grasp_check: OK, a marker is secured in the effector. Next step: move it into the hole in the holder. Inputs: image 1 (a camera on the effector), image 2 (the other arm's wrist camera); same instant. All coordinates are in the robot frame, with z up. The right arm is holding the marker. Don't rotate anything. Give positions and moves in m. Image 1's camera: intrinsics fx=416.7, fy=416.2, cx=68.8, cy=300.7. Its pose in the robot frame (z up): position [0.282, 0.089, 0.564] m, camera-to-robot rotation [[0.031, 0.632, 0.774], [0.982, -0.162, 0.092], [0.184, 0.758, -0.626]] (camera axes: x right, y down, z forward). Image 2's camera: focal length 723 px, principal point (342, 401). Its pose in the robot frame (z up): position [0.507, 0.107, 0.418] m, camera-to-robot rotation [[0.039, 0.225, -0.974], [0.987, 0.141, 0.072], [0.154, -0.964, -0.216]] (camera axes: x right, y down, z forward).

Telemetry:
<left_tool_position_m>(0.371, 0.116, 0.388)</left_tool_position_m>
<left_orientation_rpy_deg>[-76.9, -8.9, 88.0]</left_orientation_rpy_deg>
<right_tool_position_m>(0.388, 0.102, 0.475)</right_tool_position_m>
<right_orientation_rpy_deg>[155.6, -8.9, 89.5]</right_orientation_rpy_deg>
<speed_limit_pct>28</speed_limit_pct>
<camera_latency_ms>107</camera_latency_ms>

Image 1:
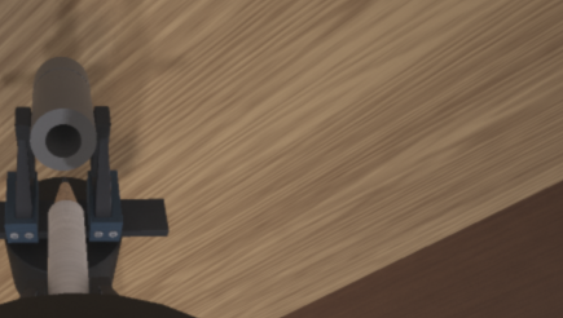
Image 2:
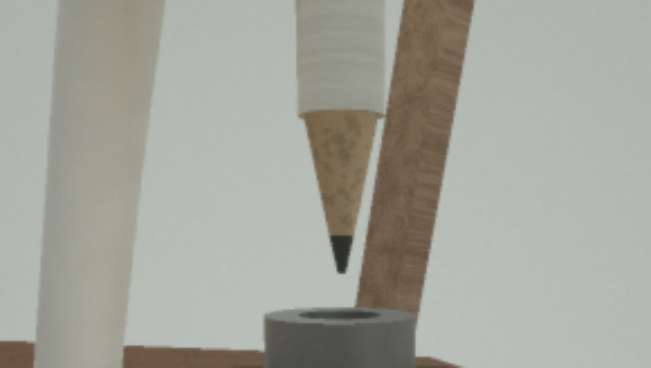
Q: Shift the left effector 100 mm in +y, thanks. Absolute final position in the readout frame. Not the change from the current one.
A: (0.371, 0.216, 0.388)

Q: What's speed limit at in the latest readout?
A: 28%
